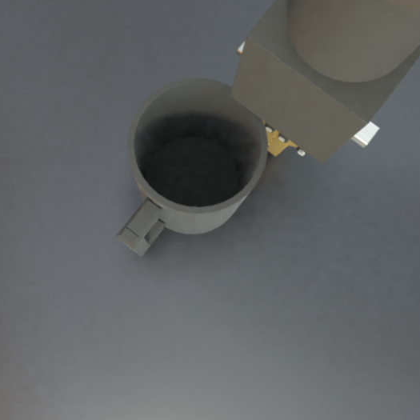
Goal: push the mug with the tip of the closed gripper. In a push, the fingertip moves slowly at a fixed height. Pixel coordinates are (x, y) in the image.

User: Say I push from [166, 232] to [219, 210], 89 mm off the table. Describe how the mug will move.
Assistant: It slides, and turns counterclockwise by about 30° (seen from above).
